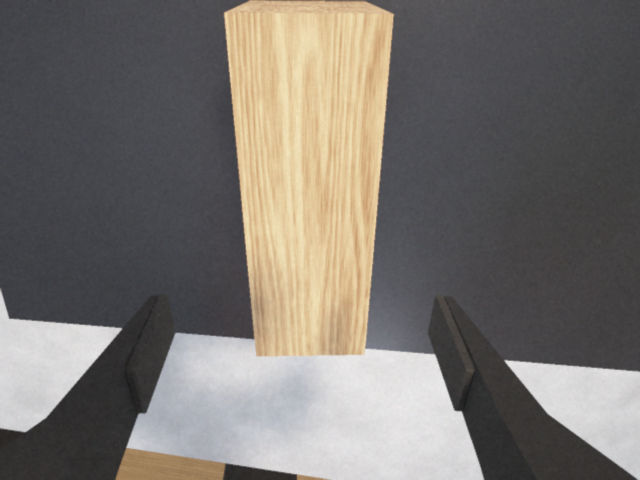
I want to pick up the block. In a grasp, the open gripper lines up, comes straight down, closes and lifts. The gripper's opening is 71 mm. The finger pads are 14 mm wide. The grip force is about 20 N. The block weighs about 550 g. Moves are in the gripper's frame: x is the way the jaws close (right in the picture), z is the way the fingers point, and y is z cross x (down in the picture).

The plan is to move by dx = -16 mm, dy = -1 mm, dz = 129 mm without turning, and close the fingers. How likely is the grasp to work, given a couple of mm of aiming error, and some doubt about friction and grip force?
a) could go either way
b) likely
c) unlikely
c
